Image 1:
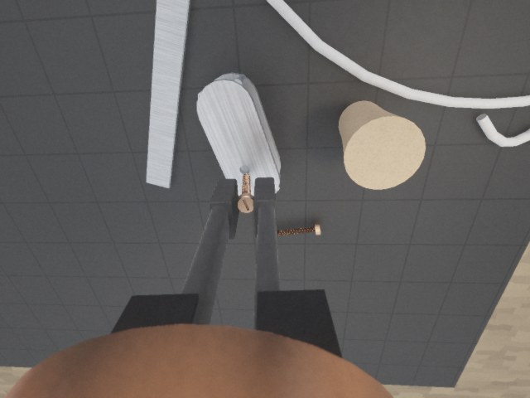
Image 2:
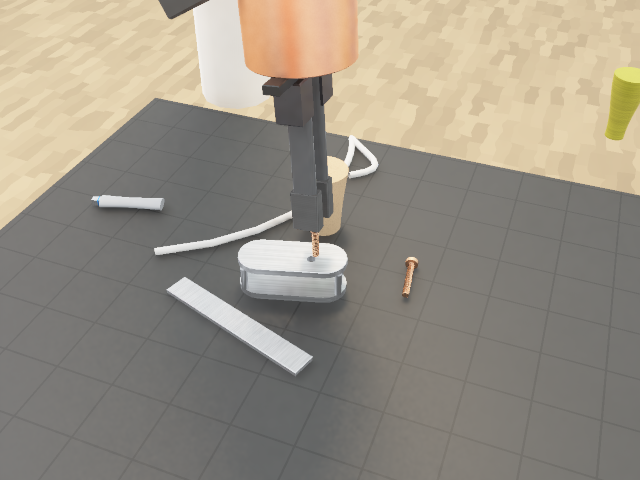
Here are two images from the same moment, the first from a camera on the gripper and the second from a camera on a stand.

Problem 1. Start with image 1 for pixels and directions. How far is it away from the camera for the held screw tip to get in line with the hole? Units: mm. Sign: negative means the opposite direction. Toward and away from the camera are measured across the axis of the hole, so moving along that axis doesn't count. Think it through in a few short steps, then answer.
Image 1: tip at [246, 176], hole at [244, 170]
Image 2: tip at [315, 255], hole at [311, 259]
Let g be the gap along the axis, d the offset away from image 1's camera, and s the offset to the right in image 1
s ≈ 2.1 mm
In image 1 it looks 3.7 mm out along the axis: 0.44 g + 0.9 d - 0.01 s = 3.7
In image 2 it looks 2.6 mm out along the axis: 0.75 g - 0.44 d + 0.49 s = 2.6
Solving: g = 3.5 mm, d = 2.4 mm
Answer: -2.4
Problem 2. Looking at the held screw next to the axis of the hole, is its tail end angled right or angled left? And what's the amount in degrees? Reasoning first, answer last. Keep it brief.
Tip at [246, 176]
30 mm back along its center line: [246, 198]
If it were straight, that would be at [239, 202]
The difference has a component of 5.6 px right
At about 1.95 px/mm, that's 5.6 / 1.95 = 2.9 mm
Its tail end leans asin(2.9 / 30) = 6° that way, so its tip points left
Answer: Right, 6 deg
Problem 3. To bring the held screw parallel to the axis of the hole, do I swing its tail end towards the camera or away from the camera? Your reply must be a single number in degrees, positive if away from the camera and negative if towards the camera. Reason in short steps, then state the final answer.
If it were straight, the held screw would be seen about 28° from end-on
It's seen about 21° from end-on
Its tail end leans 28 - 21 = 7° towards the camera, so its tip points away from the camera
Answer: 7
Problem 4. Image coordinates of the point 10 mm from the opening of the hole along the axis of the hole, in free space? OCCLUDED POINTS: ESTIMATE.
[242, 177]
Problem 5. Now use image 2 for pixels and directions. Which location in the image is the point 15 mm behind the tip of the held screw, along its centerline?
[315, 236]
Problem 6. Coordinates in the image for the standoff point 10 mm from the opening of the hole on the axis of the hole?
[311, 248]
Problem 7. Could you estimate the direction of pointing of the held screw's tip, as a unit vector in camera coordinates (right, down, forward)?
[0.02, 0.86, 0.52]
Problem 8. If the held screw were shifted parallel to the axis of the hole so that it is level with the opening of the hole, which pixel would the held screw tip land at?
[315, 259]
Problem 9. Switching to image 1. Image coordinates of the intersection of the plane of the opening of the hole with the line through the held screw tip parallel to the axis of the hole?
[247, 174]
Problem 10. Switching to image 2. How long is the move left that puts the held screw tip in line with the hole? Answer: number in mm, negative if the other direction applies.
3.2
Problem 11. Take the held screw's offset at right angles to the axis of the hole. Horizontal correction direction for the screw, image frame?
left
